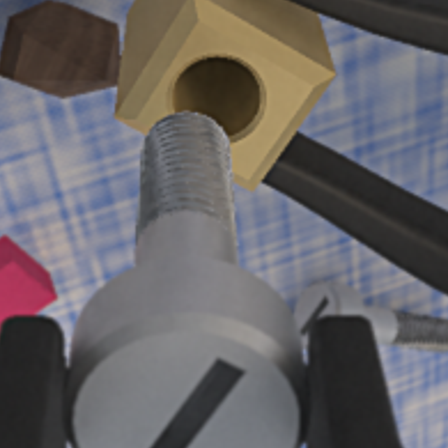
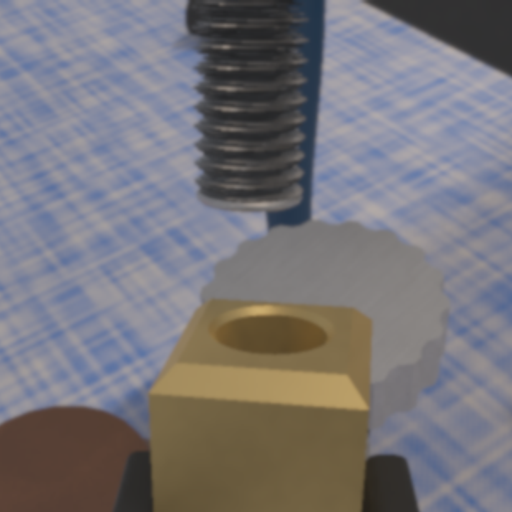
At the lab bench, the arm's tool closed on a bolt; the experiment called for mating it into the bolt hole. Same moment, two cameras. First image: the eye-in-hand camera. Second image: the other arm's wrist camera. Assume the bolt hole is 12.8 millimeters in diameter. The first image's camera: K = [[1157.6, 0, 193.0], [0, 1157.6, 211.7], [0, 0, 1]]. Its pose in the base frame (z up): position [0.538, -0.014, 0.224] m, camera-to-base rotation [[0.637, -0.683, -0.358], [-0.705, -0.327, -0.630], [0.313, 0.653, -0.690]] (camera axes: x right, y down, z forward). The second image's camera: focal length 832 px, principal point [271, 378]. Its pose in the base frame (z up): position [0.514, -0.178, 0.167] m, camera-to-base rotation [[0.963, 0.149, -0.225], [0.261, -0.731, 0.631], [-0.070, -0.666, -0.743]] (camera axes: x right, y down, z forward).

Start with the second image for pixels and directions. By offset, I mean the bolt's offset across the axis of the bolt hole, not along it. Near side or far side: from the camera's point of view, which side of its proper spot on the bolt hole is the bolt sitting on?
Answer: Far side
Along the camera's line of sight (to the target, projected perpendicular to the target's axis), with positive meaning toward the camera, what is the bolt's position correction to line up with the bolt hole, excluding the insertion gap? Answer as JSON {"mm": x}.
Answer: {"mm": 4}
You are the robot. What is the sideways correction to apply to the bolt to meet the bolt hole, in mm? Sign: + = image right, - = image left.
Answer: +3 mm
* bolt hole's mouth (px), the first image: [216, 100]
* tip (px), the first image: [186, 150]
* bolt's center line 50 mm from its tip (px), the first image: [186, 381]
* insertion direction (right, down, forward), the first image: [-0.01, -0.49, 0.87]
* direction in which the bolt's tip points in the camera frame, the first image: [-0.01, -0.49, 0.87]
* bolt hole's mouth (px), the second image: [271, 328]
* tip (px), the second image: [248, 199]
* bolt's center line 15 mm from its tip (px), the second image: [250, 53]
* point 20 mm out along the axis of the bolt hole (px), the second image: [275, 148]
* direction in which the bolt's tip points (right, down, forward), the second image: [-0.02, 0.90, 0.44]
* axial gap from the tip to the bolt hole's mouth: 14 mm
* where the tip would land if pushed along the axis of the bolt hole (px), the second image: [247, 316]
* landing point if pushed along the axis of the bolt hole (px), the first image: [186, 108]
